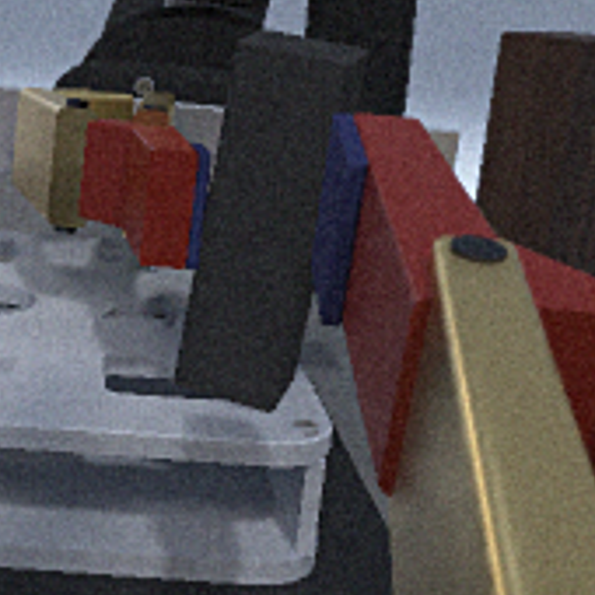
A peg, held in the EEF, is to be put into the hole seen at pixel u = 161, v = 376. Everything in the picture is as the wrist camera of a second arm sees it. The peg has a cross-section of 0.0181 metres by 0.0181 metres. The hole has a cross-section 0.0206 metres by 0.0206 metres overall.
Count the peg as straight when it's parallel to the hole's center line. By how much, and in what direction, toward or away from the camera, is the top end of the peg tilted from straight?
5.9° toward the camera

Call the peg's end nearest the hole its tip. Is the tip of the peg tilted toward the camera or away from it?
away

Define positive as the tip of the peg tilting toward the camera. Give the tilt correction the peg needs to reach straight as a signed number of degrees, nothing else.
5.9

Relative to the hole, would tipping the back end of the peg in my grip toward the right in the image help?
No

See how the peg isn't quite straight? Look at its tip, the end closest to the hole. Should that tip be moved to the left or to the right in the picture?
Right

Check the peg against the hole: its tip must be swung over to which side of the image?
Right

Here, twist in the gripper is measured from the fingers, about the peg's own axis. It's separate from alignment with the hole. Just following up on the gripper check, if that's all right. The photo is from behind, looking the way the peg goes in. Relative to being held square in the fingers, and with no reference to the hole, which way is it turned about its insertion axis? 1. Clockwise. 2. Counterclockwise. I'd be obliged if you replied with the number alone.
1

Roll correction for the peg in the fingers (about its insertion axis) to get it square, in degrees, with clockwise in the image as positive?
-21.8°

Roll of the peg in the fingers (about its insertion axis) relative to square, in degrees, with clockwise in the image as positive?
21.8°

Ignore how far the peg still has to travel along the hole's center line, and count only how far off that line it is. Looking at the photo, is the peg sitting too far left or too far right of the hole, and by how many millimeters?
Too far right, 13.0 mm

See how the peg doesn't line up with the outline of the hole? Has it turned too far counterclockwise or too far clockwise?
clockwise

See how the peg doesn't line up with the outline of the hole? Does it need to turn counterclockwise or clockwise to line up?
counterclockwise
